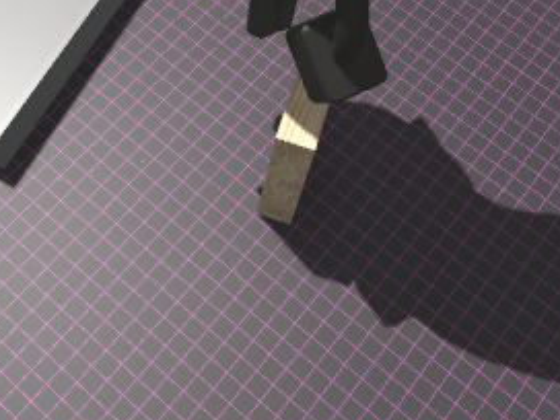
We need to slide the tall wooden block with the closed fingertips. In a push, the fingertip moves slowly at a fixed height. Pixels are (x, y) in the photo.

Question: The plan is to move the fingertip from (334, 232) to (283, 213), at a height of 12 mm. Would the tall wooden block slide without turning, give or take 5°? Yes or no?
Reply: No
